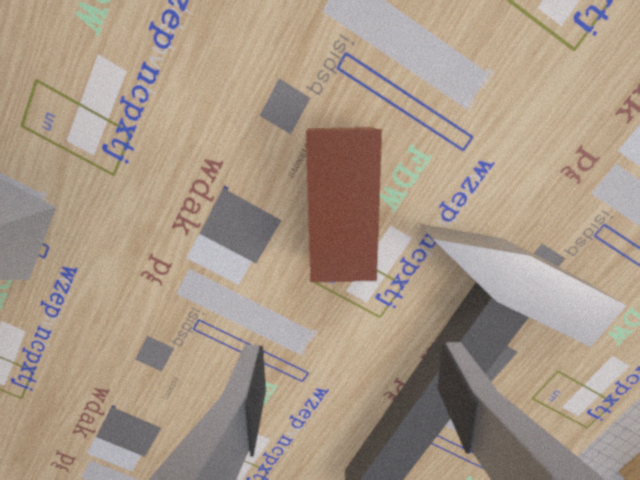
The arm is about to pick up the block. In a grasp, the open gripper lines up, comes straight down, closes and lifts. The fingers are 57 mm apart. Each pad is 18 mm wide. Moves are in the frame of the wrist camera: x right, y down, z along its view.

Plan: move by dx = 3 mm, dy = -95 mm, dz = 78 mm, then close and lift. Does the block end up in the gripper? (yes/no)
yes

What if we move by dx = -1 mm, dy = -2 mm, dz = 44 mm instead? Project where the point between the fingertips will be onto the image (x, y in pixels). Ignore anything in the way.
(340, 328)

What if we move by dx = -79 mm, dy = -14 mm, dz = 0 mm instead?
(111, 324)

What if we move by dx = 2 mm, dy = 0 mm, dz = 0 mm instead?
(356, 367)

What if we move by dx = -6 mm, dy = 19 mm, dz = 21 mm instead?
(331, 396)
